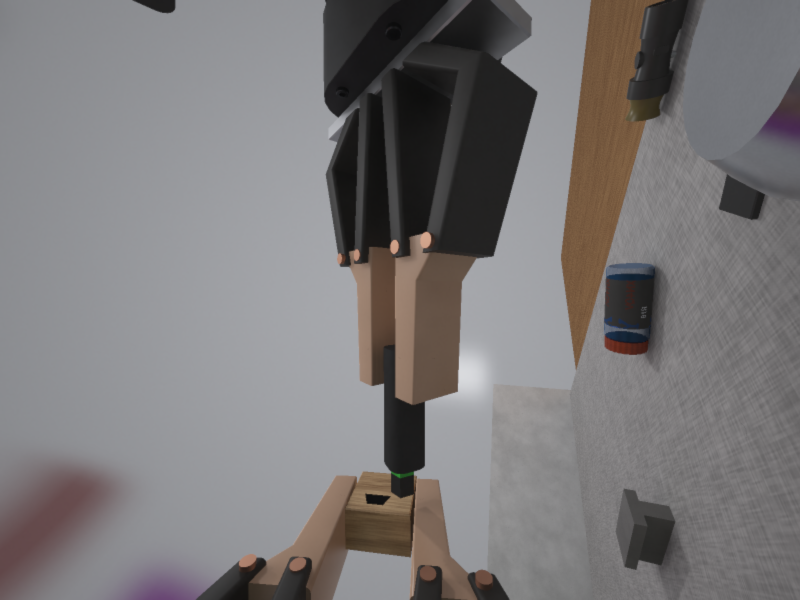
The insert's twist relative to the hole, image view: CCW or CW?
CCW
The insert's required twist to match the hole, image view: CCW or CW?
CW
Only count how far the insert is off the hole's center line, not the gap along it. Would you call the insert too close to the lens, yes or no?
Yes
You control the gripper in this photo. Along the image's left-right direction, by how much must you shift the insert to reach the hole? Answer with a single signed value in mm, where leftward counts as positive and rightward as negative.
+11 mm
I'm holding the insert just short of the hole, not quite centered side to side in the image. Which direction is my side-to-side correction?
Leftward.
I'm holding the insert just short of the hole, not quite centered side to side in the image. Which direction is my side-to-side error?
Rightward.
